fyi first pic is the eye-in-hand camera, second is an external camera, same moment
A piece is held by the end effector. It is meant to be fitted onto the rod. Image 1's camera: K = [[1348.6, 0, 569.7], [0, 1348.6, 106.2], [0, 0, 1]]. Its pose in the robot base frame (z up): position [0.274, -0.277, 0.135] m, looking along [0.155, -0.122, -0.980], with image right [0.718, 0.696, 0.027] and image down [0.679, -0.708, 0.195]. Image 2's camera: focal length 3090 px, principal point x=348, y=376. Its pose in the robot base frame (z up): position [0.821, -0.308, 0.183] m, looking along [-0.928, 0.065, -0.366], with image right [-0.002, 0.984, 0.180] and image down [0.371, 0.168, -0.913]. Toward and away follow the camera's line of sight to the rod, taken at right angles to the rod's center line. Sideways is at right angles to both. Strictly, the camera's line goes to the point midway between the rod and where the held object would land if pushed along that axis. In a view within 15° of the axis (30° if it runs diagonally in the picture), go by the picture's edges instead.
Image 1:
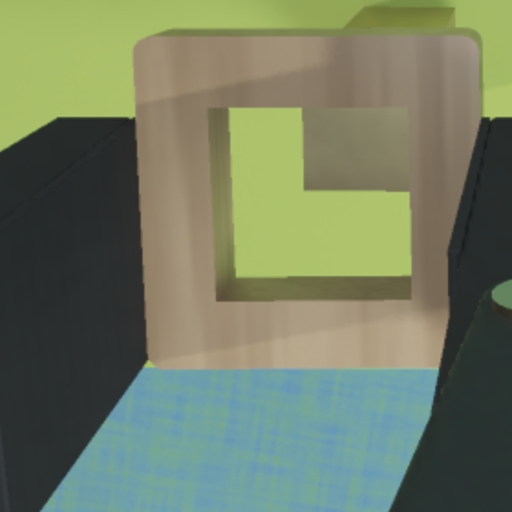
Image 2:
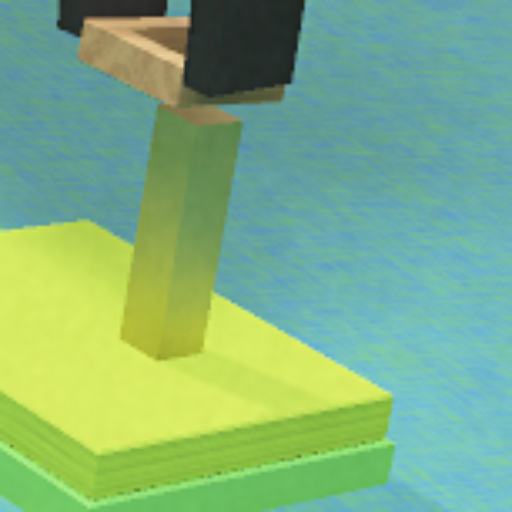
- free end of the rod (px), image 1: x=364, y=131
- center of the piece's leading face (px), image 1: x=325, y=186
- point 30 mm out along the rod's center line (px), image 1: x=311, y=224
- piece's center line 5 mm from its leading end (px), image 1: x=315, y=199
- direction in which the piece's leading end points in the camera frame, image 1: [-0.02, -0.15, 0.99]
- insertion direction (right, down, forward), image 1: [-0.03, -0.20, 0.98]
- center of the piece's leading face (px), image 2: x=179, y=80
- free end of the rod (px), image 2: x=200, y=113
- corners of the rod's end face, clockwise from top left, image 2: x=157, y=105, x=203, y=100, x=243, y=121, x=197, y=125
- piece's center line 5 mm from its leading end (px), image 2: x=185, y=54
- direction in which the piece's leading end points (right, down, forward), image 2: [-0.21, 0.92, 0.33]
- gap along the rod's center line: 5.5 mm
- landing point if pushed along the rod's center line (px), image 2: x=175, y=109
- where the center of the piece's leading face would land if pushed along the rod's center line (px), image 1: x=334, y=171
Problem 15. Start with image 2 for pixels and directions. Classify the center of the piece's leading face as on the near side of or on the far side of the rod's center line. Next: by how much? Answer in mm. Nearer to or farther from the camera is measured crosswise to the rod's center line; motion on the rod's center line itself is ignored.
near side, 0.5 mm
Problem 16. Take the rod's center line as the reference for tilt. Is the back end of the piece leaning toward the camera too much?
No
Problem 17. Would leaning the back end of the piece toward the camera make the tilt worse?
No
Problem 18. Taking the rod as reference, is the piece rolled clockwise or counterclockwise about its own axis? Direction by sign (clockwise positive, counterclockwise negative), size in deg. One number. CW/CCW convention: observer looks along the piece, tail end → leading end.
-1
